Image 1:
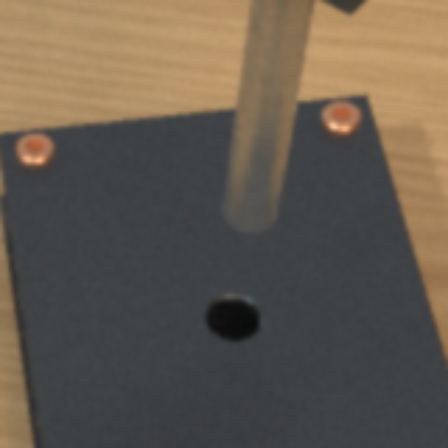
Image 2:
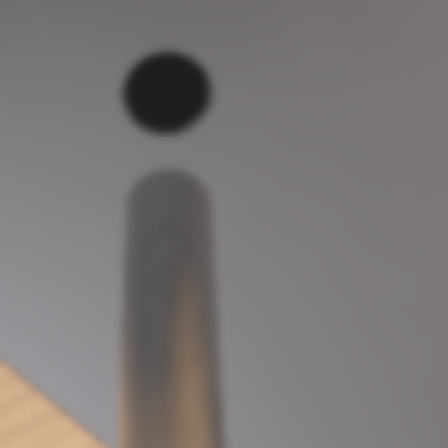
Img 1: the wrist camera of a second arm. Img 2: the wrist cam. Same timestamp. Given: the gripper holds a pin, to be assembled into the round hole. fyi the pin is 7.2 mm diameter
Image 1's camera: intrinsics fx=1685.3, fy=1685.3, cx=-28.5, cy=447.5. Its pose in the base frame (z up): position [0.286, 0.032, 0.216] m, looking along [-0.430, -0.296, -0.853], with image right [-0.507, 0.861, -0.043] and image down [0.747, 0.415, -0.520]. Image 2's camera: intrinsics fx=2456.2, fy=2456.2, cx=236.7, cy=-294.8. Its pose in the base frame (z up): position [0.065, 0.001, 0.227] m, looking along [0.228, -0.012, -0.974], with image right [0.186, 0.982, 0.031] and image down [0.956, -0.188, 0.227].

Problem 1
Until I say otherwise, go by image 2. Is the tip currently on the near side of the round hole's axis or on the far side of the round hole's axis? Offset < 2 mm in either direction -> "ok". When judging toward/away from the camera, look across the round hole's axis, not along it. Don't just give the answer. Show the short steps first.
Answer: Image 2: tip at (168, 209), round hole at (167, 93)
Image 1: tip at (249, 211), round hole at (234, 317)
Let g be the gap along the axis, d the offset away from image 2's camera, and s the offset to the right in image 2
s ≈ 0.0 mm
In image 2 it looks 9.3 mm out along the axis: 0.38 g + 0.93 d = 9.3
In image 1 it looks 14.1 mm out along the axis: 0.59 g - 0.7 d - 0.4 s = 14.1
Solving: g = 24.1 mm, d = 0.2 mm
So: ok
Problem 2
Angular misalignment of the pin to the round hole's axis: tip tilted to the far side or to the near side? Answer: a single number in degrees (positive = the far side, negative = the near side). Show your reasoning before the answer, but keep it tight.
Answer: If it were straight, the pin would be seen about 25° from end-on
It's seen about 25° from end-on
Its rear end leans 25 - 25 = 0°
So: 0
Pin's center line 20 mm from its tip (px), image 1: (266, 106)
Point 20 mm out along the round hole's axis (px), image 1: (247, 230)
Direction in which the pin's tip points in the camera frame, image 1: [0.04, 0.52, 0.85]
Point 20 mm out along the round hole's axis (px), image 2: (168, 185)
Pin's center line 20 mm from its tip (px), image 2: (170, 325)
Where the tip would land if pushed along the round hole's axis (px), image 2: (167, 96)
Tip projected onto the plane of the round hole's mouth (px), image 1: (233, 319)
